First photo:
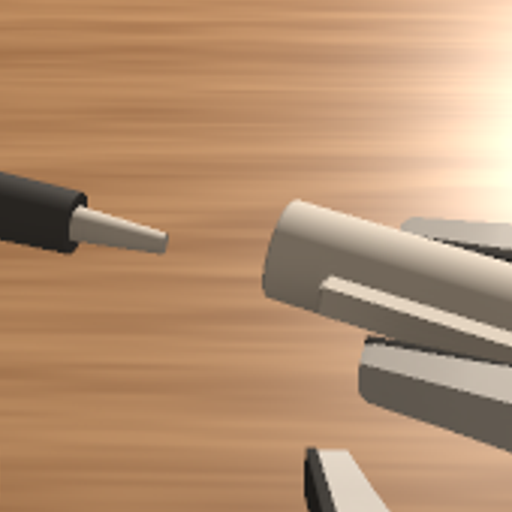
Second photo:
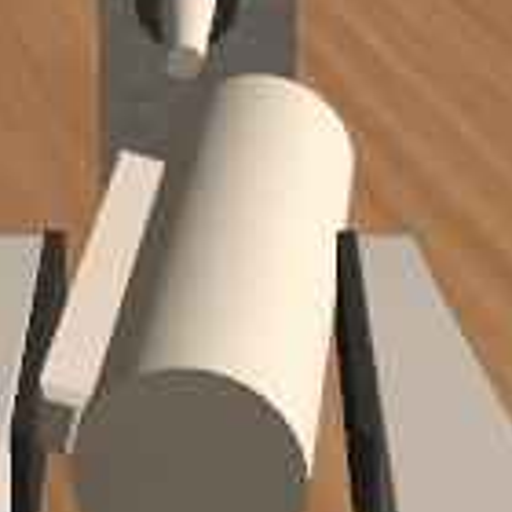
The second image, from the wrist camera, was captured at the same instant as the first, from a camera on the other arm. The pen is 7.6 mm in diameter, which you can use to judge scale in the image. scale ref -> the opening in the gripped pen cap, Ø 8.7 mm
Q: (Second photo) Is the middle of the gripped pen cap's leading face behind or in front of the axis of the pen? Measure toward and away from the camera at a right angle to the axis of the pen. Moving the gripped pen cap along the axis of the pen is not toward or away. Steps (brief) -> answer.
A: The second photo: leading end at (260, 159), pen at (184, 62)
The first photo: leading end at (280, 248), pen at (165, 244)
Let g be the gap along the axis, d the offset away from the second photo's camera, and s the offset to the right in the second photo
s ≈ 4.6 mm
In the second photo it looks 5.4 mm out along the axis: 0.39 g + 0.92 d - 0.04 s = 5.4
In the first photo it looks 12.1 mm out along the axis: 0.97 g + 0.17 d + 0.18 s = 12.1
Solving: g = 11.4 mm, d = 1.2 mm
=> behind

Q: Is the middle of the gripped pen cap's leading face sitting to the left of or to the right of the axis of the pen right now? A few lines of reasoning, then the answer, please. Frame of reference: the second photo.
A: Leading end at (260, 159), pen at (184, 62)
Gap along the axis ≈ 11.4 mm
Pushed straight on, it lands at (258, 80)
Its miss has a component of 74.1 px to the right
Scale that way ≈ 15.97 px/mm
Offset = 74.1 / 15.97 = 4.6 mm
=> right

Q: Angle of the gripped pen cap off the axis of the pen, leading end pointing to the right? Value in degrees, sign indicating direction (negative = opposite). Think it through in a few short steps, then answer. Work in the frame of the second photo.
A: Leading end at (260, 159)
30 mm back along its center line: (196, 439)
If it were straight, that would be at (269, 441)
The difference has a component of 72.7 px to the left
At about 21.7 px/mm, that's 72.7 / 21.7 = 3.4 mm
Its back end leans asin(3.4 / 30) = 7° that way, so its leading end points to the right
=> +7
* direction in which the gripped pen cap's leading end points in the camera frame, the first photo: [-0.90, -0.26, 0.34]
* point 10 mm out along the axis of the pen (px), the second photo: (181, 129)
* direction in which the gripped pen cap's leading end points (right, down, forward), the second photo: [0.11, -0.23, 0.97]
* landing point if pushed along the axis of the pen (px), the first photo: (179, 225)

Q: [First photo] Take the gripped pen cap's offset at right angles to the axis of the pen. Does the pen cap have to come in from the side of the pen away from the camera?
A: Yes

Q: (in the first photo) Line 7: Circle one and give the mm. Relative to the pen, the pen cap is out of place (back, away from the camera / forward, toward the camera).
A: Back, away from the camera, 4.2 mm
